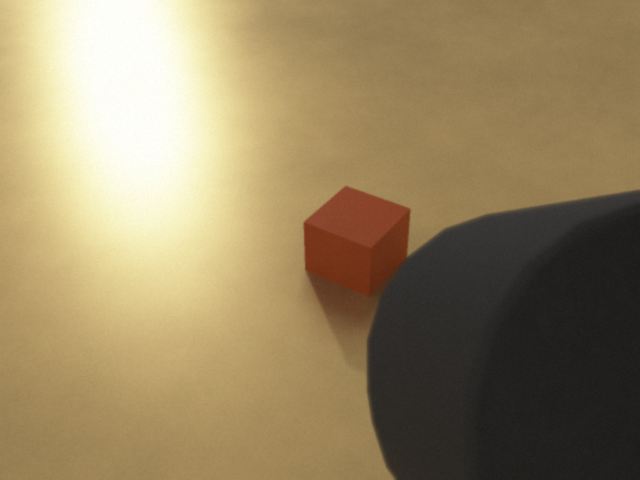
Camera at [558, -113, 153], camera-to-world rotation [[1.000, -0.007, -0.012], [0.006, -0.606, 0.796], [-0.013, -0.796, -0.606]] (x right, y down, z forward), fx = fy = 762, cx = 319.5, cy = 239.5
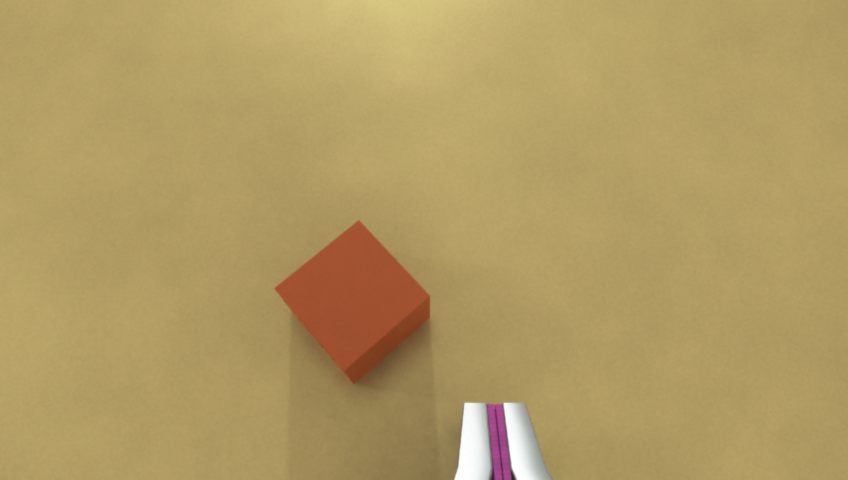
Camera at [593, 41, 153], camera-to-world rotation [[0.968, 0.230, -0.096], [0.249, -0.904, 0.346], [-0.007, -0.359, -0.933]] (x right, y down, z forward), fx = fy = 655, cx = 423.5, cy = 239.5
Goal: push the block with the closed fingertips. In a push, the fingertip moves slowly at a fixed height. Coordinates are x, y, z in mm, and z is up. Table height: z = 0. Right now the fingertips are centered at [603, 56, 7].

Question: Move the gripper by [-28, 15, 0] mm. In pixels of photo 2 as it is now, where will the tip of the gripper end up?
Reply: [385, 331]

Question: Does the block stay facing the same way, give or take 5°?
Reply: Yes
